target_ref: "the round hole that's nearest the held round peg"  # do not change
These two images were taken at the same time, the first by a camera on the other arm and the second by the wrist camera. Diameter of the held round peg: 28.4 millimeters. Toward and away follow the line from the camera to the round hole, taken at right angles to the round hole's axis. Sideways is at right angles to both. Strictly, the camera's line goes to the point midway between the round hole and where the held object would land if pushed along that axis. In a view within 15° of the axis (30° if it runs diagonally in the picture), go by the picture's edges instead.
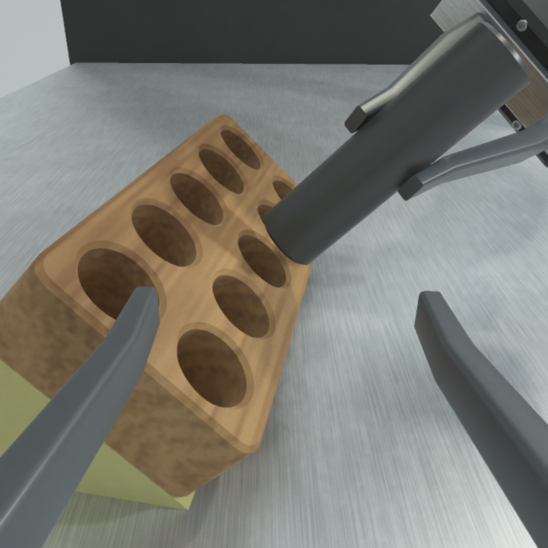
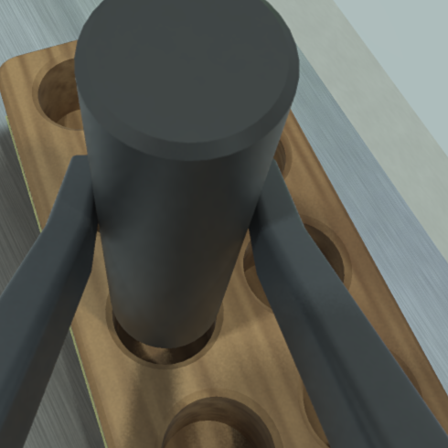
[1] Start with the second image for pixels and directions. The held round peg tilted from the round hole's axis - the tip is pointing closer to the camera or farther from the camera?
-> farther
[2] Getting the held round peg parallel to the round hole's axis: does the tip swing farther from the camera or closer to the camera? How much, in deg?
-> closer, 4 degrees
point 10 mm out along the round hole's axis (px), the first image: (280, 244)
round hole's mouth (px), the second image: (164, 309)
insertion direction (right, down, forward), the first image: [-0.68, 0.58, 0.45]
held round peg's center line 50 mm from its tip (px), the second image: (172, 223)
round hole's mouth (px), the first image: (265, 258)
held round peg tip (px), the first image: (285, 240)
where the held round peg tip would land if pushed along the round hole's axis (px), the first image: (265, 258)
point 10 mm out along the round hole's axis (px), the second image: (165, 296)
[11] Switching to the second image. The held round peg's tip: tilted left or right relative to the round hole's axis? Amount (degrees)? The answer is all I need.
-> 0 degrees
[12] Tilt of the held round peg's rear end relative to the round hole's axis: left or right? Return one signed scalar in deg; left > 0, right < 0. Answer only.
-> 0
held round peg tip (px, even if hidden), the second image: (165, 293)
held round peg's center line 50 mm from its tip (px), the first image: (376, 162)
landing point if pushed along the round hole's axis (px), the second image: (164, 309)
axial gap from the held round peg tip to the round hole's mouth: 12.7 mm
